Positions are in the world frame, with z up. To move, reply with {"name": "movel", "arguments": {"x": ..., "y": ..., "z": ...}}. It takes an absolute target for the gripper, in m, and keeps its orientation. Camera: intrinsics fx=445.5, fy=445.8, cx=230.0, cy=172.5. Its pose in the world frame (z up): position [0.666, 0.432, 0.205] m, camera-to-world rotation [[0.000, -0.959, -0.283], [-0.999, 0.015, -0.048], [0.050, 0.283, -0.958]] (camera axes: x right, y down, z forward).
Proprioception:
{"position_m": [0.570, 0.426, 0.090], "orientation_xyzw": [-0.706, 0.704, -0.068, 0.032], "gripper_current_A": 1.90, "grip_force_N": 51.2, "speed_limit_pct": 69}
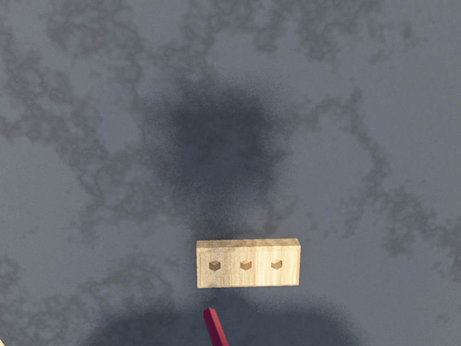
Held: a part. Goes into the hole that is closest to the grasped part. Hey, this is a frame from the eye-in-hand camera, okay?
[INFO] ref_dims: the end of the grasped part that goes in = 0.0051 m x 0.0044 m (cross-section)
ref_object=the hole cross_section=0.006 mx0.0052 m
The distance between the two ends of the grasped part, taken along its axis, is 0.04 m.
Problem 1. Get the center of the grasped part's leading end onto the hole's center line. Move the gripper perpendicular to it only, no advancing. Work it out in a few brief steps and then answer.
Now at [0.570, 0.426, 0.090]
Move by [0.001, -0.003, 0.000]
x: 0.570 + 0.001 = 0.571
y: 0.426 - 0.003 = 0.423
z: 0.090 + 0.000 = 0.090
=> {"name": "movel", "arguments": {"x": 0.571, "y": 0.423, "z": 0.090}}

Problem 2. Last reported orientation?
[-0.706, 0.704, -0.068, 0.032]
